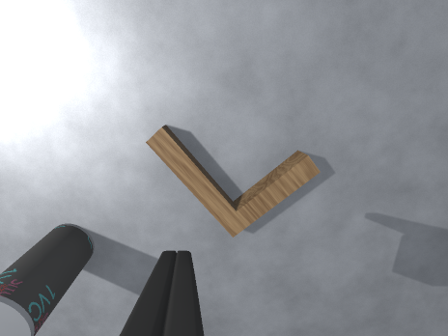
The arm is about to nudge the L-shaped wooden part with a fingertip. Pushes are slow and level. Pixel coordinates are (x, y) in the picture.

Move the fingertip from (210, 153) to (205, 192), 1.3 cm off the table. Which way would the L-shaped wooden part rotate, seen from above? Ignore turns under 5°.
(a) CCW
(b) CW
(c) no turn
a
